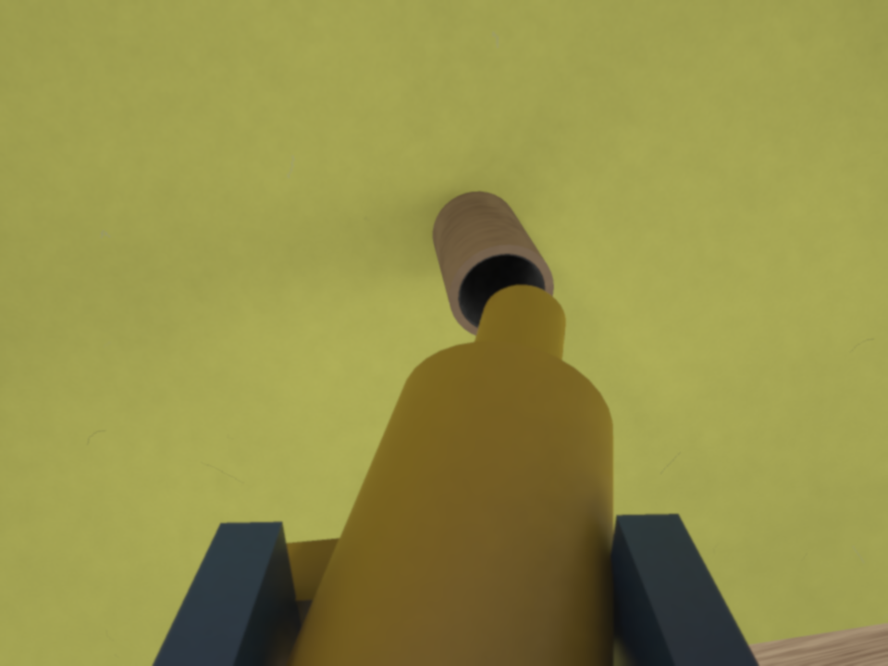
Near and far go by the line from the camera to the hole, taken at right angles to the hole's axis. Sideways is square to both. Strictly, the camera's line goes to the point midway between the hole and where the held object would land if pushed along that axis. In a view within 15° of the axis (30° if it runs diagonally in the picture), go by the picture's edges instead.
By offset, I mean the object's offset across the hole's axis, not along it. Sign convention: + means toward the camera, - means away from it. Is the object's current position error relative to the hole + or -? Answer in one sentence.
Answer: The error is +.
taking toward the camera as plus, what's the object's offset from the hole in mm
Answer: +1 mm
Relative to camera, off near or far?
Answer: Near
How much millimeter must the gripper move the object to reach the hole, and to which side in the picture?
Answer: 2 mm to the left
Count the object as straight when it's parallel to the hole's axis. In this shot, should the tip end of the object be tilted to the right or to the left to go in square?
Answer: It should be tilted to the left.
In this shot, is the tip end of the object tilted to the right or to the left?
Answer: It's tilted to the right.
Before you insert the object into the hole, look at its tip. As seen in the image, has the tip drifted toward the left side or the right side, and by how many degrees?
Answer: The right side, 21 degrees
